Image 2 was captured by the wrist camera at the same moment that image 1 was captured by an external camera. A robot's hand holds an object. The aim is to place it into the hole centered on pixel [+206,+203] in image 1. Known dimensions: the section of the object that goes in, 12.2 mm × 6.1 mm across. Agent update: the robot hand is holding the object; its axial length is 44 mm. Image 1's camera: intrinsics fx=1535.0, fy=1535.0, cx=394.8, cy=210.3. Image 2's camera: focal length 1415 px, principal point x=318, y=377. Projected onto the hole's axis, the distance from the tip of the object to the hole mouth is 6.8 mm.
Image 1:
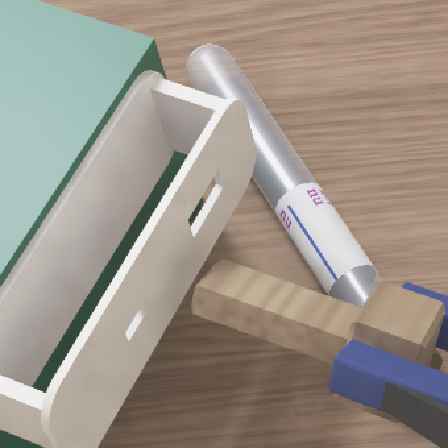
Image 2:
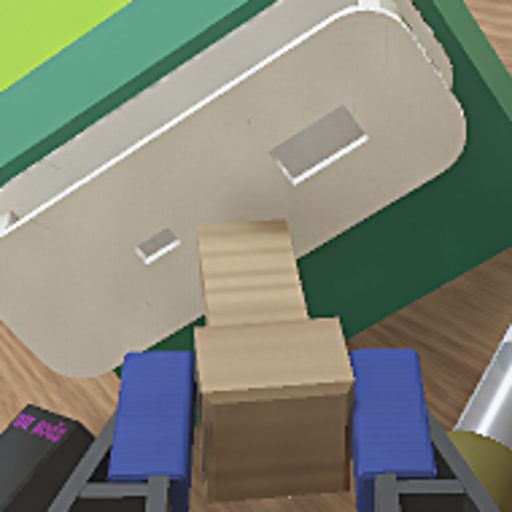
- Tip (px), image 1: x=203, y=284
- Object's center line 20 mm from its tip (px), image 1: x=303, y=319
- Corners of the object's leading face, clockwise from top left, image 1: x=216, y=262, x=212, y=282, x=191, y=306, x=195, y=286
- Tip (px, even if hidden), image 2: x=241, y=237
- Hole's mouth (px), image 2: x=318, y=145
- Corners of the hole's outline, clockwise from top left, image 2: x=267, y=151, x=343, y=104, x=368, y=139, x=293, y=185
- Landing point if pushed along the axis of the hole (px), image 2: x=241, y=213
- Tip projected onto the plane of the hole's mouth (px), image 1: x=172, y=272
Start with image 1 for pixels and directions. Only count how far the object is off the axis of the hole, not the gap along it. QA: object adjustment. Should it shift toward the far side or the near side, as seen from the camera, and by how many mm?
Far side, 4.1 mm
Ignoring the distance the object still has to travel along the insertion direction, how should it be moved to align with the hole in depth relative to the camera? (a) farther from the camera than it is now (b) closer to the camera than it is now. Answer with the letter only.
a
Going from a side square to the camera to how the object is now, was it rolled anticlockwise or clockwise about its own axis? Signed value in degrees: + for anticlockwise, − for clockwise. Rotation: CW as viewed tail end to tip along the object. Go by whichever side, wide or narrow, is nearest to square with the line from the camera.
31
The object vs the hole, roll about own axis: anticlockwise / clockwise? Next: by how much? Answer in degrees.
35° clockwise
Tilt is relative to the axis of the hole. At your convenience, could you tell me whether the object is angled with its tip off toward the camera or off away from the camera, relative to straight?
Toward
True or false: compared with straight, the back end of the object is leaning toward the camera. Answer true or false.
false
